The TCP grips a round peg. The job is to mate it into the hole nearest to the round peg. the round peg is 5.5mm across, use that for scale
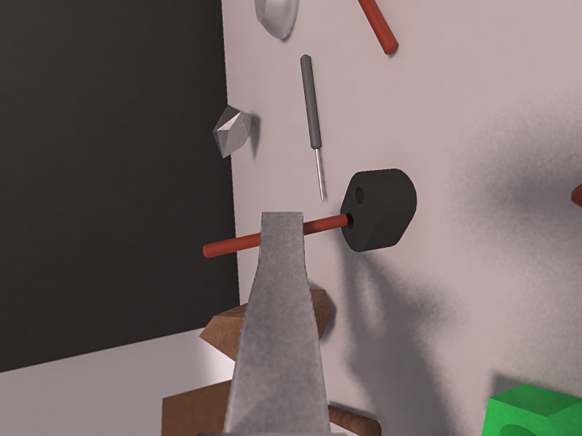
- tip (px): [347, 219]
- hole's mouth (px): [349, 220]
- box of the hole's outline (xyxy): [345, 212, 353, 228]
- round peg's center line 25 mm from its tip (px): [292, 231]
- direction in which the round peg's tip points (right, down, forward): [0.96, -0.21, 0.16]
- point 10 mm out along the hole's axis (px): [329, 223]
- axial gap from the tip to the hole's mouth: 1.7 mm
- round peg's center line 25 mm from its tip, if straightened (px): [293, 226]
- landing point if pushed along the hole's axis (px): [350, 218]

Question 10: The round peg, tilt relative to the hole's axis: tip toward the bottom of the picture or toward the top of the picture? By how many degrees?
5° up

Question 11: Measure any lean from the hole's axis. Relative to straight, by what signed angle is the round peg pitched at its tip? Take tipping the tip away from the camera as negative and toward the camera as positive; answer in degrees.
+8°

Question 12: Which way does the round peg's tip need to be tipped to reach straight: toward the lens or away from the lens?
Away from the lens, by 8°.

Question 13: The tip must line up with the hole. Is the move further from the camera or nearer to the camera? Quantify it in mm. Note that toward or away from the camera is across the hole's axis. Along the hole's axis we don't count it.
1.3 mm further
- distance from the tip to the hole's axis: 1.5 mm
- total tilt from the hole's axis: 9°
